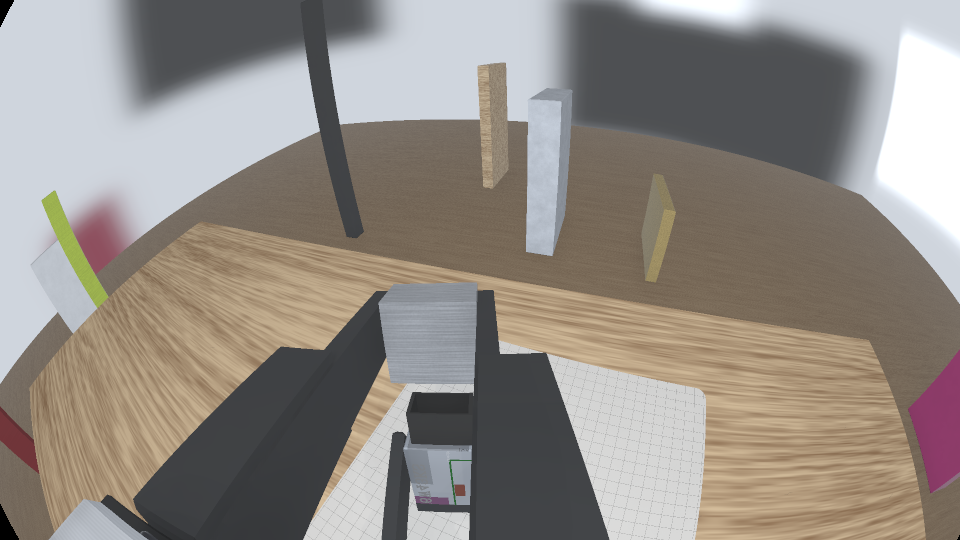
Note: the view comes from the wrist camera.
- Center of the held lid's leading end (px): (437, 369)
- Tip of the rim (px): (440, 403)
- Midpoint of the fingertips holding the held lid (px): (435, 314)
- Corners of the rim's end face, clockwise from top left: (412, 391), (473, 392), (472, 414), (405, 413)
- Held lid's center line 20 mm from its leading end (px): (433, 327)
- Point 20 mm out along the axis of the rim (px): (436, 367)
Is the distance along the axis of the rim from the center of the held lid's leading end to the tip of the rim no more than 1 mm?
No
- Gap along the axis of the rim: 22.5 mm
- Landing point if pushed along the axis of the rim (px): (441, 410)
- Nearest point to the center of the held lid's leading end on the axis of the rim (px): (436, 362)
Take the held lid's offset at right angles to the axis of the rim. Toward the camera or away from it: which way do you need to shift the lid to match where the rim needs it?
Away
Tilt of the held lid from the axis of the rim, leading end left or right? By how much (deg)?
0°
